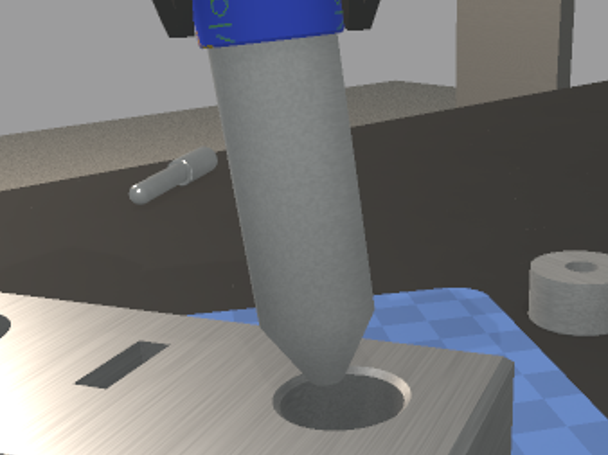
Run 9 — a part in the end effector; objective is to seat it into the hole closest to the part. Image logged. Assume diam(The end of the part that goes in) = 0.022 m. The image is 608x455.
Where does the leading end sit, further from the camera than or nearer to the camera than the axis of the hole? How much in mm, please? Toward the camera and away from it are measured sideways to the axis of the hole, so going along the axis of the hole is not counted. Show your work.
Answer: Leading end at [327, 378], hole at [342, 395]
Gap along the axis ≈ 1.2 mm
Pushed straight in, it lands at [327, 384]
Its miss has a component of 12.5 px further from the camera
Scale that way ≈ 2.38 px/mm
Offset = 12.5 / 2.38 = 5.3 mm
Answer: 5.3 mm further
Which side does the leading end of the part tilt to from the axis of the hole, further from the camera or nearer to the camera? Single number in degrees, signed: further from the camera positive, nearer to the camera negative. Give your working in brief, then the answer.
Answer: Leading end at [327, 378]
50 mm back along its center line: [285, 116]
If it were straight, that would be at [311, 117]
The difference has a component of 3.0 px further from the camera
At about 0.95 px/mm, that's 3.0 / 0.95 = 3.2 mm
Its top leans asin(3.2 / 50) = 4° that way, so its leading end points nearer to the camera
Answer: -4
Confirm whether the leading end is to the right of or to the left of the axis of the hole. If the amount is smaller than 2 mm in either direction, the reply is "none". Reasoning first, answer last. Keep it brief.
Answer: Leading end at [327, 378], hole at [342, 395]
Gap along the axis ≈ 1.2 mm
Pushed straight in, it lands at [327, 384]
Its miss has a component of 13.5 px to the left
Scale that way ≈ 5.23 px/mm
Offset = 13.5 / 5.23 = 2.6 mm
Answer: Left
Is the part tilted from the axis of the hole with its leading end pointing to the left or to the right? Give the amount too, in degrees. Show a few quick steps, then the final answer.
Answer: Leading end at [327, 378]
50 mm back along its center line: [285, 116]
If it were straight, that would be at [311, 117]
The difference has a component of 26.8 px to the left
At about 5.85 px/mm, that's 26.8 / 5.85 = 4.6 mm
Its top leans asin(4.6 / 50) = 5° that way, so its leading end points to the right
Answer: 5° right
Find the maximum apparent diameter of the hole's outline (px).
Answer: 125
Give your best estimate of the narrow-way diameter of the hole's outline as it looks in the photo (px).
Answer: 58
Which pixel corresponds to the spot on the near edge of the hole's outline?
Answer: [344, 426]
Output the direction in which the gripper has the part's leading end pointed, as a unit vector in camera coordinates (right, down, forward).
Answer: [0.11, 0.93, 0.35]
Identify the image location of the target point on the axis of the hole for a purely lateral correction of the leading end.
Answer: [341, 390]
